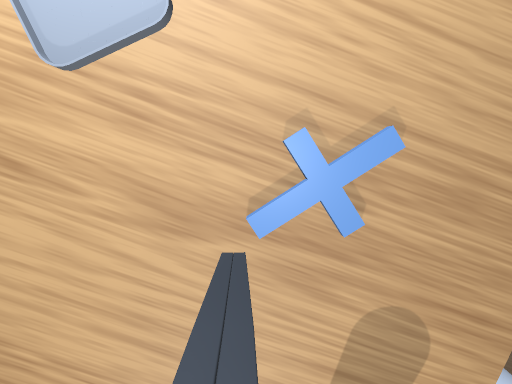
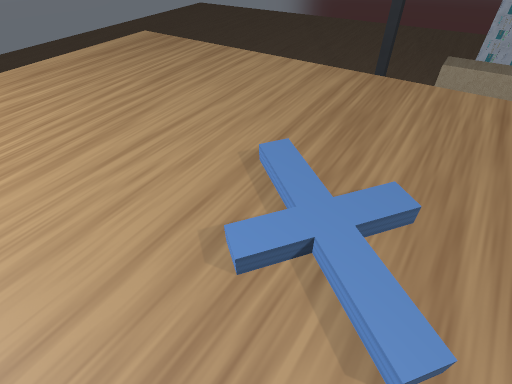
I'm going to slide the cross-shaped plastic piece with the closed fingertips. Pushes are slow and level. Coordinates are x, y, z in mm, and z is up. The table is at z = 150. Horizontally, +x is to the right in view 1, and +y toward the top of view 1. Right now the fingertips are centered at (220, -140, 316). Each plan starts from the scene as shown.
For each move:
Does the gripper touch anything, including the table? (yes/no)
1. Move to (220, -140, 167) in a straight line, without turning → no
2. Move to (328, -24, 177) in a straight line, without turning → no
